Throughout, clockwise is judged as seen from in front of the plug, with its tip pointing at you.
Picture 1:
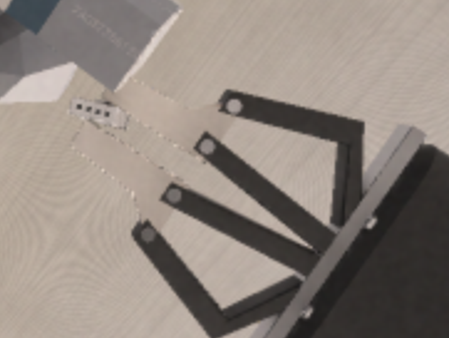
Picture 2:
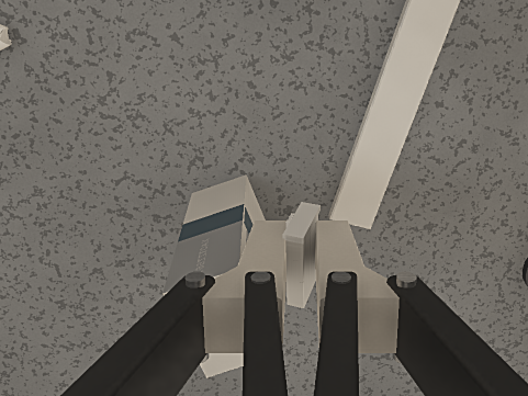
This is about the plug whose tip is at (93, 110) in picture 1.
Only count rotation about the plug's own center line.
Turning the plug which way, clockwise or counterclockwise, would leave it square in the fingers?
Clockwise

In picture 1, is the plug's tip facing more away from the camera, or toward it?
Toward

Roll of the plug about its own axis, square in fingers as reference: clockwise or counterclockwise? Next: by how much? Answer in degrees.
18 deg counterclockwise
